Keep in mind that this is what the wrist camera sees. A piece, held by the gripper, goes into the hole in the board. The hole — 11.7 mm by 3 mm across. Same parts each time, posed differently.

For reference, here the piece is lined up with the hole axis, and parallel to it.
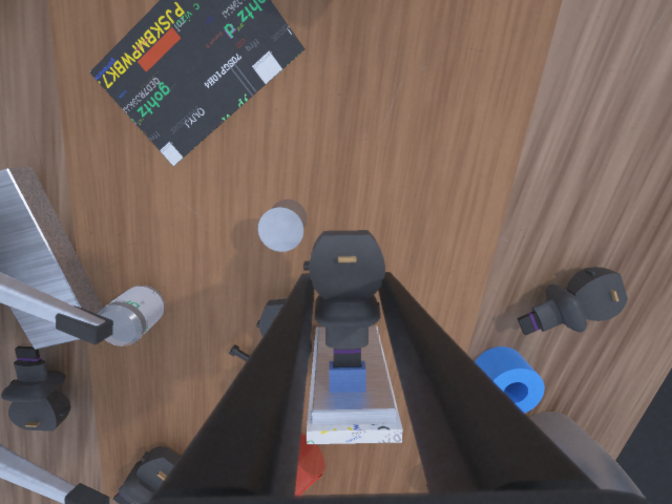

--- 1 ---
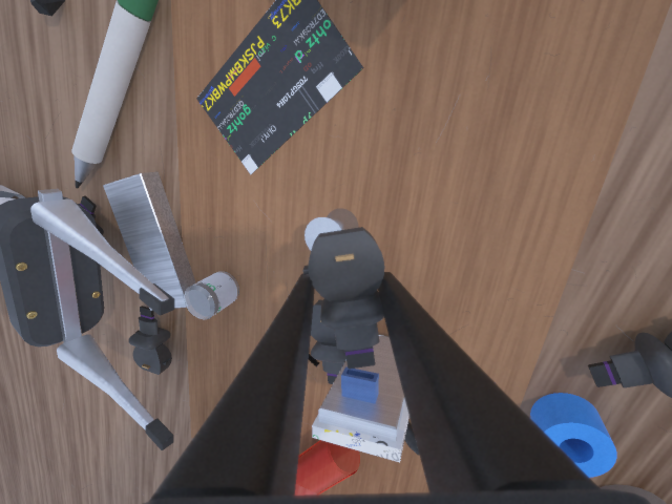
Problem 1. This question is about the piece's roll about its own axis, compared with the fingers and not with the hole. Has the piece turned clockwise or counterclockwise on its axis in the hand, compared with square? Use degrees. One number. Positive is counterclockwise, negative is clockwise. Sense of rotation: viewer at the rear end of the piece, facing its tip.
0
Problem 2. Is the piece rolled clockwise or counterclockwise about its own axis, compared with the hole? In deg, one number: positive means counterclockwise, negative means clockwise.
20
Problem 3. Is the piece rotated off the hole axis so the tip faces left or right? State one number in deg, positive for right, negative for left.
8
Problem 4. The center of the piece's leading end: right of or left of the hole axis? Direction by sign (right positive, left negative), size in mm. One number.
0.5
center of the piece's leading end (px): (361, 365)
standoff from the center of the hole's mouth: 7.9 mm

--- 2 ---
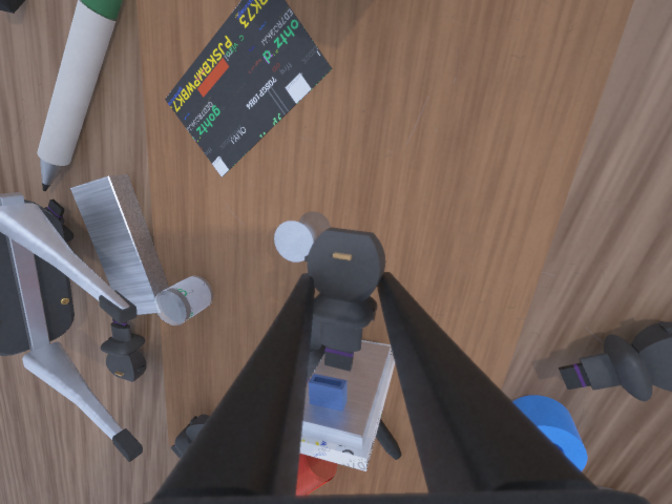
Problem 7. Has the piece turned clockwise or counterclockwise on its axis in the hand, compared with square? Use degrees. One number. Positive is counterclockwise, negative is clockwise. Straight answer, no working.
-18
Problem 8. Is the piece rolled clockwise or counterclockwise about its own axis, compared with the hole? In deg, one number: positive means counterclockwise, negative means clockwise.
0
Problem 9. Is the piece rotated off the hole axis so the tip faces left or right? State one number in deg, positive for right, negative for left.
-5
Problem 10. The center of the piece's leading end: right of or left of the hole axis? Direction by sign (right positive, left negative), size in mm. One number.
4.4
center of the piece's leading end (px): (338, 366)
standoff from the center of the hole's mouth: 8.5 mm

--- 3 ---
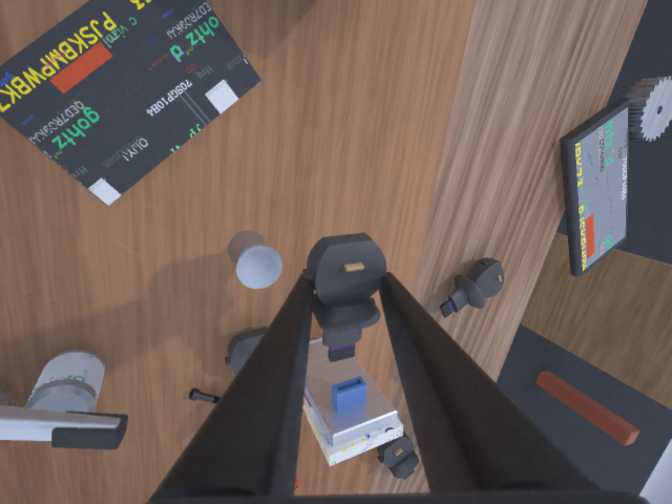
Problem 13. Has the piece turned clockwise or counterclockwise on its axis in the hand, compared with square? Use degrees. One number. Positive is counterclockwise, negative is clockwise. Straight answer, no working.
19
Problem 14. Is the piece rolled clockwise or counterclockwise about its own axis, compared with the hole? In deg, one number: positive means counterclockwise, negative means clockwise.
-5
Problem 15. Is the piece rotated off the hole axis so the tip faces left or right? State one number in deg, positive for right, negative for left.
-2
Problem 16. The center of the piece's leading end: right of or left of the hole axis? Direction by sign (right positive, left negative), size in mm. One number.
-3.6
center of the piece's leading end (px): (341, 357)
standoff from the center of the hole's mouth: 17.3 mm

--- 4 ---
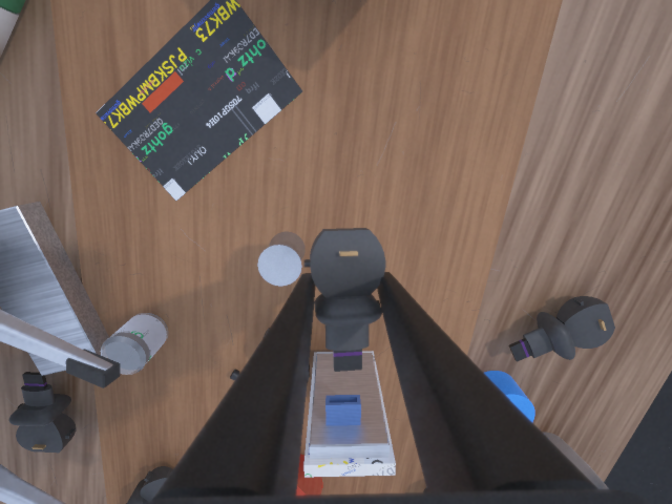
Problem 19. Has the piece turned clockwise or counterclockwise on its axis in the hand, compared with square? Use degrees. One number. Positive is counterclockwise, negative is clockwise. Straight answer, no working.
5
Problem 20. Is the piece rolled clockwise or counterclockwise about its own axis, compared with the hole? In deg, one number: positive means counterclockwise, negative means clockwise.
5
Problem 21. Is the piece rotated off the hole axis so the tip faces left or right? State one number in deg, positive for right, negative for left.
0
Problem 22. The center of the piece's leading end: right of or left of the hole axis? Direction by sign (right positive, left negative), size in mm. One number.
2.0
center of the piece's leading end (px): (347, 369)
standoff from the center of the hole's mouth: 18.9 mm

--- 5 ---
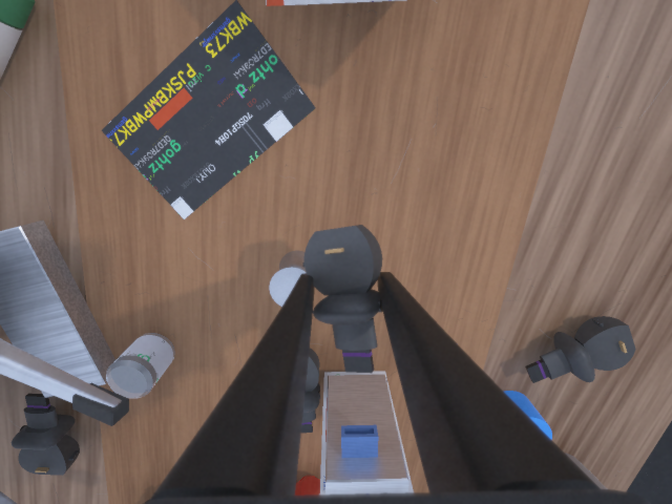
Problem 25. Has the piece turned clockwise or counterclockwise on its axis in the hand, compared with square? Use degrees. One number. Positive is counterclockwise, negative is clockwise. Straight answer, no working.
-24
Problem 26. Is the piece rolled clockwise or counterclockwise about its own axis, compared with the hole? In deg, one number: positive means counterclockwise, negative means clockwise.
-23
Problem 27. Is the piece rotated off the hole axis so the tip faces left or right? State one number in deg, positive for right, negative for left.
9
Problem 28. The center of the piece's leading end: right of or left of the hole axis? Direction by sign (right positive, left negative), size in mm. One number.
0.0
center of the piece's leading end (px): (359, 371)
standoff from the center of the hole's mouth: 28.7 mm

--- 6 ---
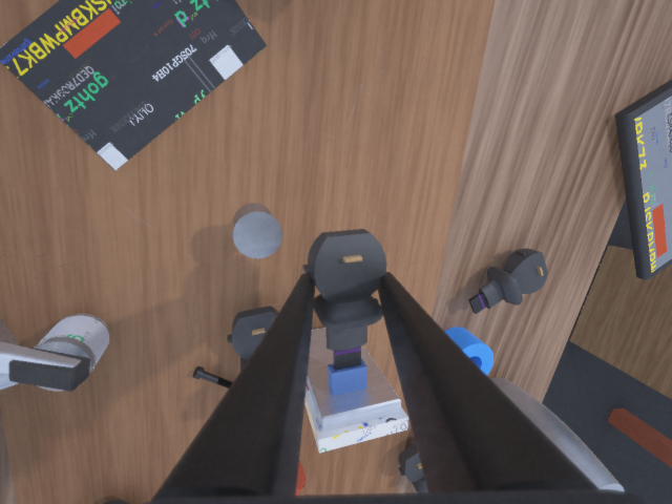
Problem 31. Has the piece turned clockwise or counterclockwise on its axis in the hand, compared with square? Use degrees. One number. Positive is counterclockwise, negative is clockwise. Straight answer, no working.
16
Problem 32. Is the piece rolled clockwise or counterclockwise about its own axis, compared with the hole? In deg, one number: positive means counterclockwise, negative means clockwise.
0
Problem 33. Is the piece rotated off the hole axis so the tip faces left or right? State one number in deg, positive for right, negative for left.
0
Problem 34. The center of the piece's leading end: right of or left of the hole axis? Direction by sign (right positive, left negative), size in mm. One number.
0.1
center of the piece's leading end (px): (347, 364)
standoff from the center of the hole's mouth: 0.2 mm

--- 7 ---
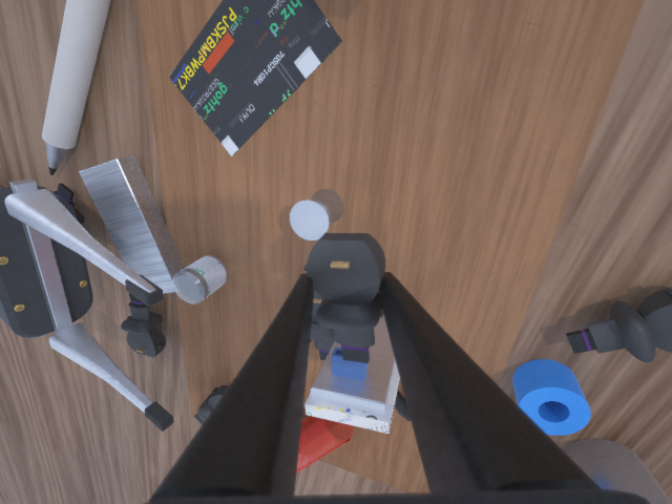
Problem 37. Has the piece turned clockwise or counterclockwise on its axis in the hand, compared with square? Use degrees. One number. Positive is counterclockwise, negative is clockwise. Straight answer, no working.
-18
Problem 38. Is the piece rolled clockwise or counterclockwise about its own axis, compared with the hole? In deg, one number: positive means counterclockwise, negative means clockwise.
0
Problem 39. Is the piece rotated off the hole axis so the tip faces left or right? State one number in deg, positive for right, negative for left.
4
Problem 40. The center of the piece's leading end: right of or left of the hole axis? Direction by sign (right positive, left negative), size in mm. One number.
3.0
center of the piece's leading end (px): (356, 360)
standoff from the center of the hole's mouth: 2.2 mm
